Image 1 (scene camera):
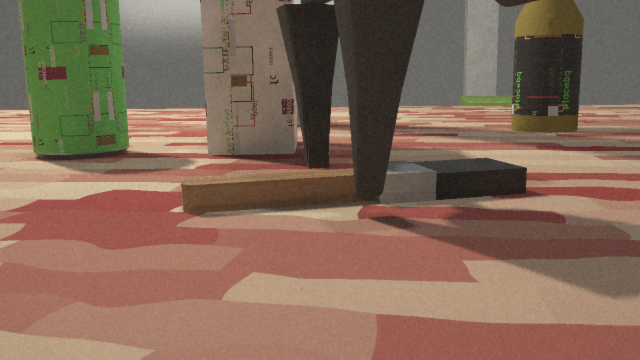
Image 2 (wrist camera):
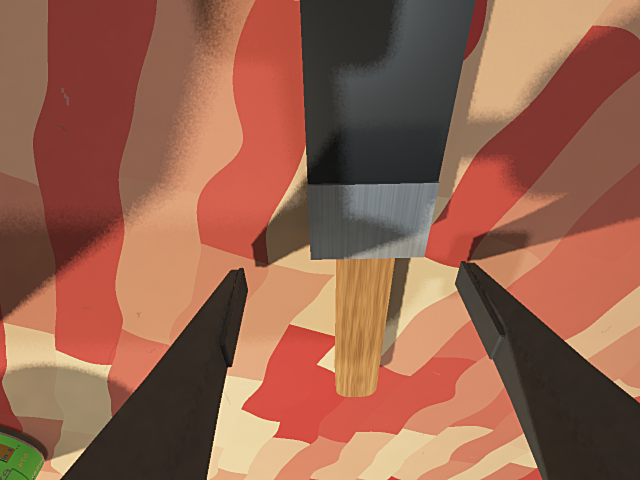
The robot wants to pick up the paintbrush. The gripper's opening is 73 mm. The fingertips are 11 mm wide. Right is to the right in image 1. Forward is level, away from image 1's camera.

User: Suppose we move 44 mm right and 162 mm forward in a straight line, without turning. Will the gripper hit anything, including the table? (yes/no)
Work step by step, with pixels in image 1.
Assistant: Path of the gripper's tip: [339, 180] to [392, 139]
Height above the table: 8 mm to 8 mm
After 18 mm, a finger hits the paintbrush at [386, 174].
Answer: yes
